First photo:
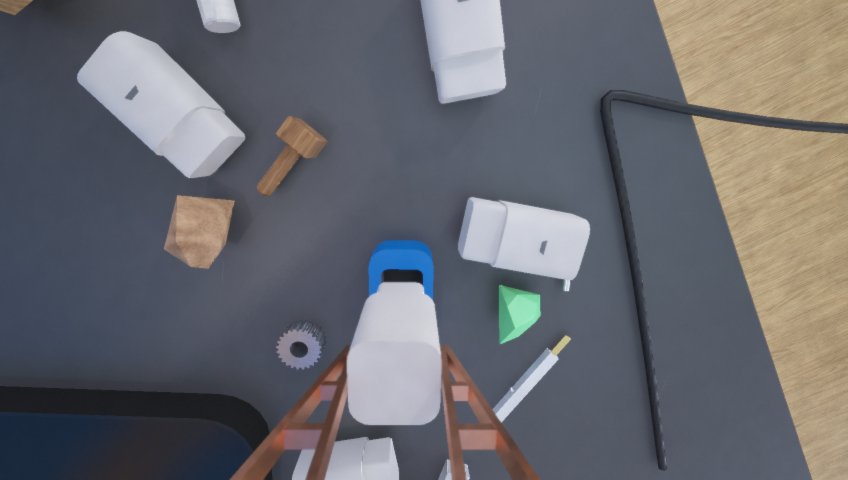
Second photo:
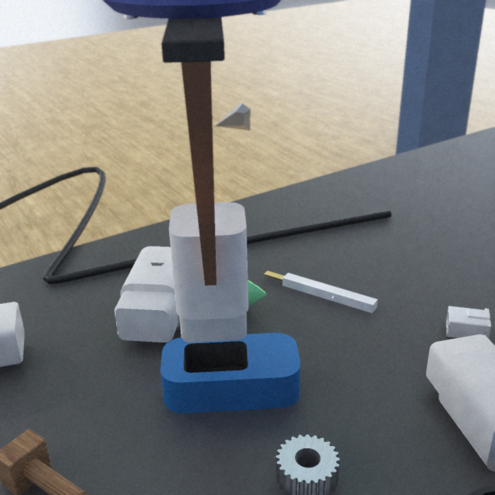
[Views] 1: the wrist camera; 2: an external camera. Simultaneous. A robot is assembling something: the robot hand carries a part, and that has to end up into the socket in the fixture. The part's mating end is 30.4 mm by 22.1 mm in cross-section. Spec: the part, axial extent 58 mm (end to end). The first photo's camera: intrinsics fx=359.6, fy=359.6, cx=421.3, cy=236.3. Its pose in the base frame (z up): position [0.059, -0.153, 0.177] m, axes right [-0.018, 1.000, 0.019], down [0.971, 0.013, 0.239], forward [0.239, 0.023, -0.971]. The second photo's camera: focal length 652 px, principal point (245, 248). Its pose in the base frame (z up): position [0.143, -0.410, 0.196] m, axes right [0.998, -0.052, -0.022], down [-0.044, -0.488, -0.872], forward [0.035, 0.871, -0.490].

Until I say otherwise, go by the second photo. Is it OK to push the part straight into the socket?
Yes. It's lined up and straight, so guide it straight in.
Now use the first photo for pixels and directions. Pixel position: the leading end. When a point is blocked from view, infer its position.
(400, 310)
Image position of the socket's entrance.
(402, 296)
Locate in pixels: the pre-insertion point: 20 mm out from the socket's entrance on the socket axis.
(400, 312)
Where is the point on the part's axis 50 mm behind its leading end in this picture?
(395, 370)
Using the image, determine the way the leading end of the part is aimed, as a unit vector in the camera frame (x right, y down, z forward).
[-0.02, -0.24, 0.97]
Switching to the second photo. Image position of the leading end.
(214, 327)
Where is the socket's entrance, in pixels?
(215, 356)
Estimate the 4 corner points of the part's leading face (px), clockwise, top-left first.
(184, 316), (243, 313), (245, 339), (182, 342)
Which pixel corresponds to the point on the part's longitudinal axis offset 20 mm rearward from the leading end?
(212, 292)
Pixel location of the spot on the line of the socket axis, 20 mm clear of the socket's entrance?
(213, 322)
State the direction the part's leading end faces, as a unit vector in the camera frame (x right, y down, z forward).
[0.02, 0.87, 0.49]
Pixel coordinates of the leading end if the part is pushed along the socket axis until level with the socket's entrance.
(215, 356)
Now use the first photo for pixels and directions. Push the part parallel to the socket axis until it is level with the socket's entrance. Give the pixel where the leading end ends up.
(402, 296)
